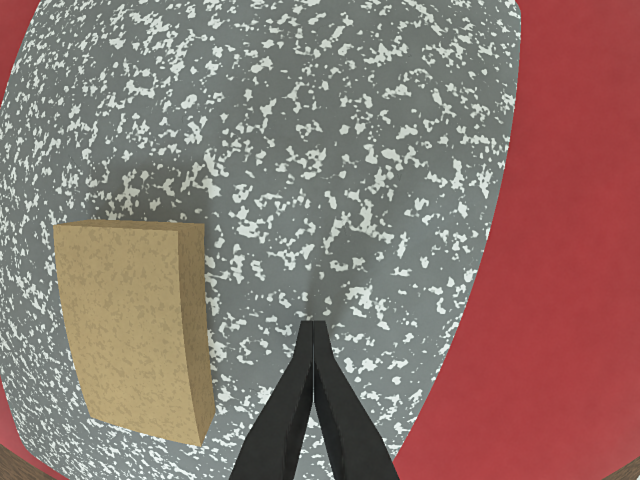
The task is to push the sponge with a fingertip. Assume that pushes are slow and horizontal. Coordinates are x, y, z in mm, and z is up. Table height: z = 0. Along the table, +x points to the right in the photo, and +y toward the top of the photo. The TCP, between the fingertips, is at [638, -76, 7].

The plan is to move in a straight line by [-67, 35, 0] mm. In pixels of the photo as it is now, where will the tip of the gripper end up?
[164, 263]

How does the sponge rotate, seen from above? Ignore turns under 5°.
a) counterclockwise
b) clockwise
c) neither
a
